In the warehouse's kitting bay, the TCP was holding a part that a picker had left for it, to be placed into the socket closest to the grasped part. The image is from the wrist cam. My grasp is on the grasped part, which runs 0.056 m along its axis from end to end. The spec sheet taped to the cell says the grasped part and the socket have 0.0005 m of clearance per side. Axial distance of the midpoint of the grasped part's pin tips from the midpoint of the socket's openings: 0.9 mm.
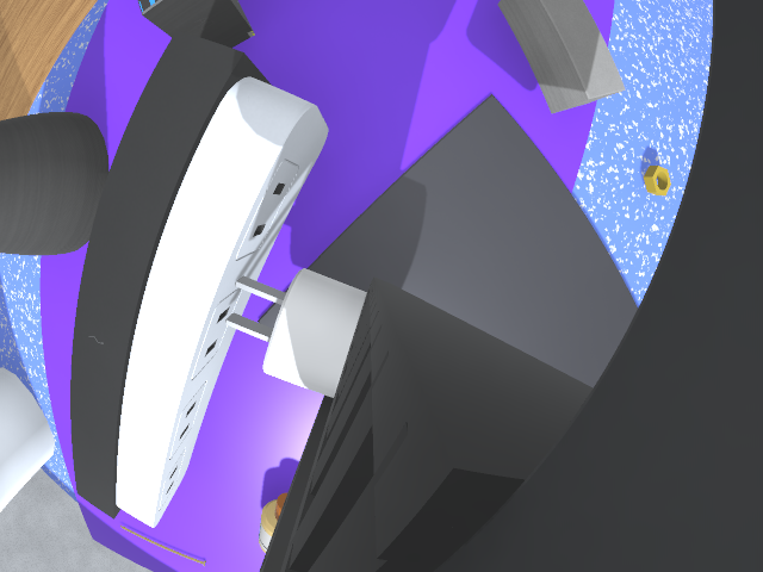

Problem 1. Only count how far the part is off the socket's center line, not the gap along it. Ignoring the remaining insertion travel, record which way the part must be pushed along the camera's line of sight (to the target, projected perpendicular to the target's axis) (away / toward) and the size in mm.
Away, 5 mm
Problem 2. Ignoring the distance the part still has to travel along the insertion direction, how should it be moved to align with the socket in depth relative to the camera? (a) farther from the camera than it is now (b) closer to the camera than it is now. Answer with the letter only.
a
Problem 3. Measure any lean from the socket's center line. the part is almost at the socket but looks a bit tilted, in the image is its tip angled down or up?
its tip is angled down.
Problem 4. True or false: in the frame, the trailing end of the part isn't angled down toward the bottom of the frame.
True
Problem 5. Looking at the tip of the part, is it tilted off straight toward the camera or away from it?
Away
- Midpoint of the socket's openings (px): [217, 331]
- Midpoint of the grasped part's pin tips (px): [233, 299]
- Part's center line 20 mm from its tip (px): [294, 324]
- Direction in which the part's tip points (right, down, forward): [-0.92, -0.36, -0.13]
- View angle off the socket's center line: 78 degrees
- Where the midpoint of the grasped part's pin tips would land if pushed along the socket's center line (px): [230, 298]
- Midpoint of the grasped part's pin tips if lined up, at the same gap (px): [219, 333]
